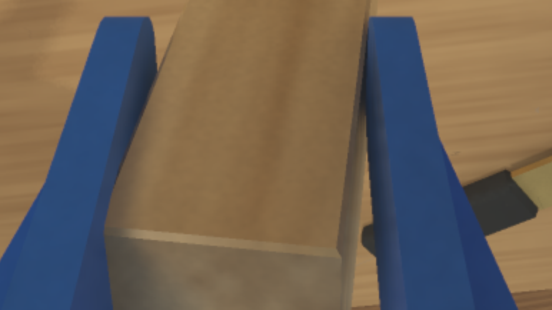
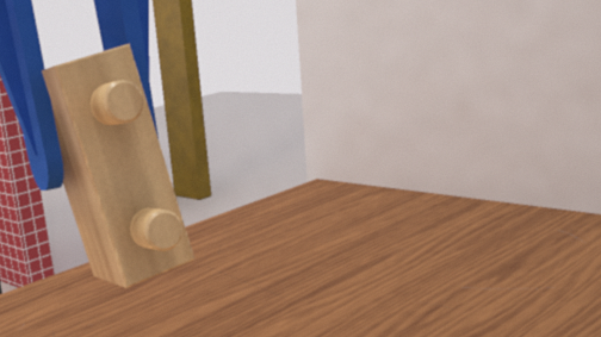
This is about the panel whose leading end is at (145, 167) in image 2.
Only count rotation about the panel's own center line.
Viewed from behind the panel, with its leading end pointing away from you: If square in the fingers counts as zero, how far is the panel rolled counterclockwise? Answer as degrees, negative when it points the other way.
-7

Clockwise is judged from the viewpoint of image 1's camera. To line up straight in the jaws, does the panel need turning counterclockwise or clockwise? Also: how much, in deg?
7 degrees counterclockwise
